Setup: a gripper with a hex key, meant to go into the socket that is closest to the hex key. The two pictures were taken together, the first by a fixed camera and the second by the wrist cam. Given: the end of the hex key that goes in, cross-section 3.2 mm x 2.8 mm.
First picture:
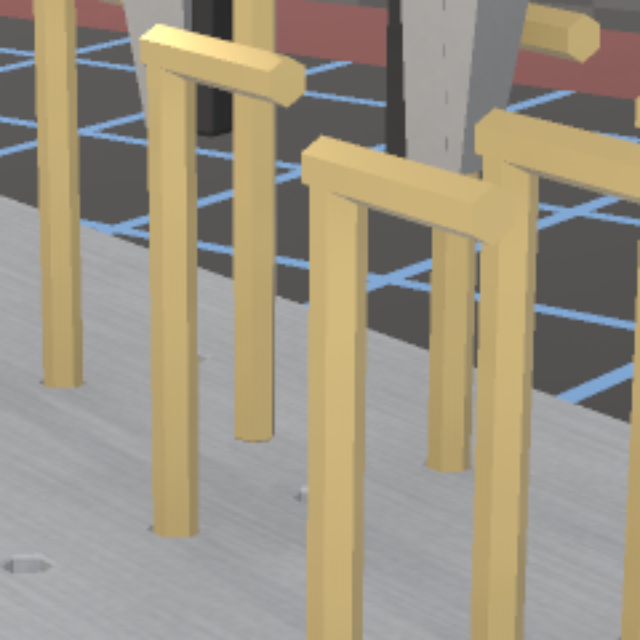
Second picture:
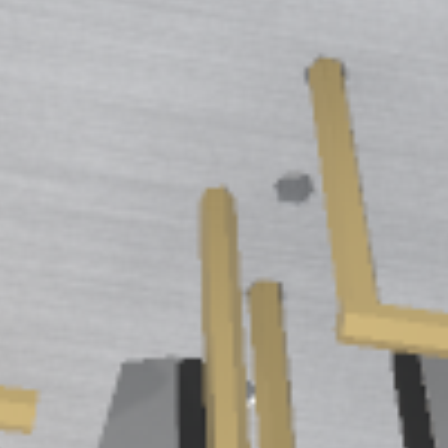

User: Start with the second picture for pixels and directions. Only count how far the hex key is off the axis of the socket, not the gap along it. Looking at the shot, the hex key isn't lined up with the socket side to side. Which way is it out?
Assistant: Left
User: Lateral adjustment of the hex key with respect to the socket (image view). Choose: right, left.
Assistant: Right
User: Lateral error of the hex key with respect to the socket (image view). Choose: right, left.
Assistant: Left
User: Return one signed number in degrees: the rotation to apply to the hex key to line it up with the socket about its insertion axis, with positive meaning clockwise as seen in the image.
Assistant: 17
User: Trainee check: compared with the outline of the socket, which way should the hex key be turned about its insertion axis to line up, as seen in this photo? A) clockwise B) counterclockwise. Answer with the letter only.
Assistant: A
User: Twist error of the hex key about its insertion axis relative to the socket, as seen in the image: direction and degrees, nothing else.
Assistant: counterclockwise 17°
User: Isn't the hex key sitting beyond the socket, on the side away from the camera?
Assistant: No
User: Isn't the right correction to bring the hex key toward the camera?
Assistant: No
